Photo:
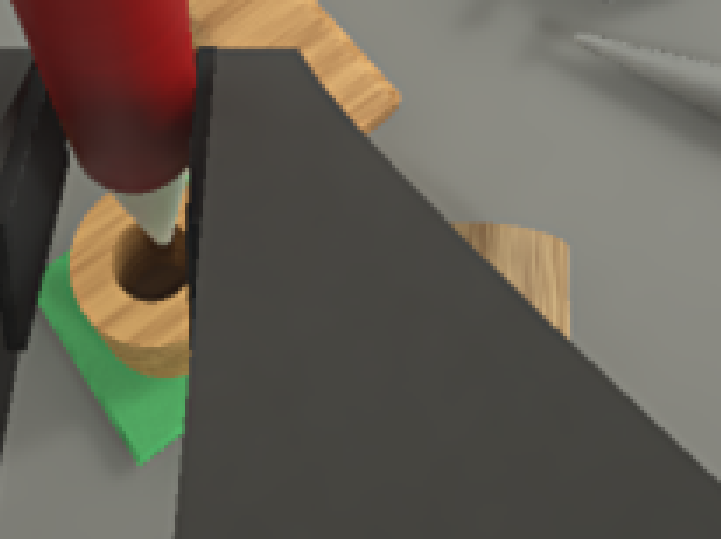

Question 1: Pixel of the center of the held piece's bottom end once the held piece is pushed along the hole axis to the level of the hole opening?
x=182, y=303
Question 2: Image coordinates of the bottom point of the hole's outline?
x=151, y=302
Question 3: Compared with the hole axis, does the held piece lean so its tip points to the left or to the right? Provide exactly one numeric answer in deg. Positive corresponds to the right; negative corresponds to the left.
0
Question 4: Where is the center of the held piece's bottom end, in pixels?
x=162, y=234
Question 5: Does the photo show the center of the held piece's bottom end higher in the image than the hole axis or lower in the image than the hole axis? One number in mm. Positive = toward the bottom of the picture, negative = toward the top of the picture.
6
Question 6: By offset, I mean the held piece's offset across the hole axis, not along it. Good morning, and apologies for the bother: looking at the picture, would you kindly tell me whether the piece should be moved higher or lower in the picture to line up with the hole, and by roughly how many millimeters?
Higher, by 6 mm
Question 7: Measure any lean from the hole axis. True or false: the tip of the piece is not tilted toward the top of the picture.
True
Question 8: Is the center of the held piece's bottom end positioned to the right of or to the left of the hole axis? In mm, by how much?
right, 4 mm
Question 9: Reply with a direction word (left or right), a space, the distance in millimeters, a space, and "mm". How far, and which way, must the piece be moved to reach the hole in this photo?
left 4 mm
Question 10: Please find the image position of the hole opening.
x=153, y=259
